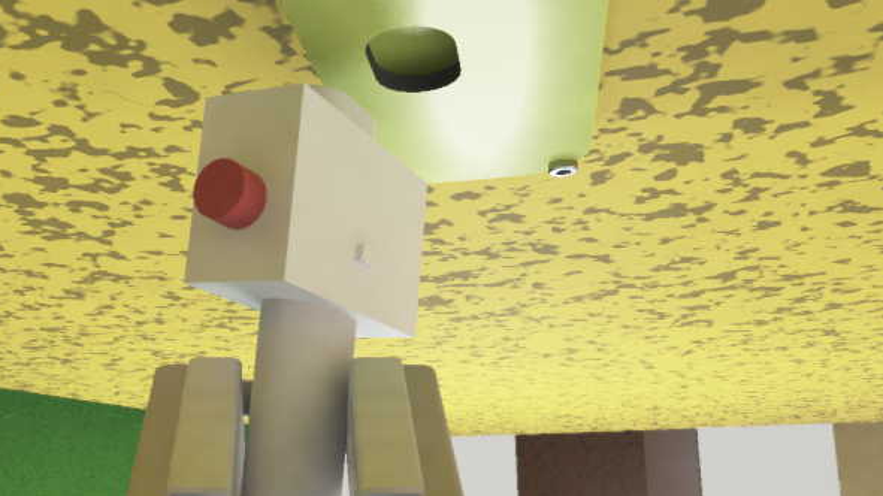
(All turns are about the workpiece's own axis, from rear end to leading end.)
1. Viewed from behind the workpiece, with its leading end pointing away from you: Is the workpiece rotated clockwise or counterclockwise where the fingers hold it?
counterclockwise
